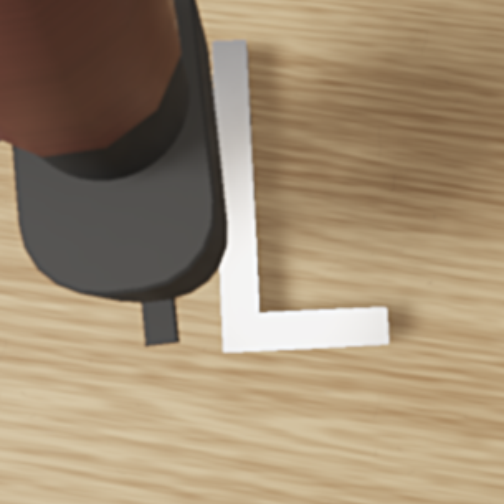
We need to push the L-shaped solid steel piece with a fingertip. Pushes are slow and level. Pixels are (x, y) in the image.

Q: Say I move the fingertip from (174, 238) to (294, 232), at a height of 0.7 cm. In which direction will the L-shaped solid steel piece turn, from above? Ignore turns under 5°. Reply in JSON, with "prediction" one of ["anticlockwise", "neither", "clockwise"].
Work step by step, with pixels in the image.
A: In the image, it goes mostly right.
The center of mass is at (260, 233).
The push's line passes through the center of mass.
Pushing right, through the center of mass, slides it with almost no turn.
Answer: {"prediction": "neither"}
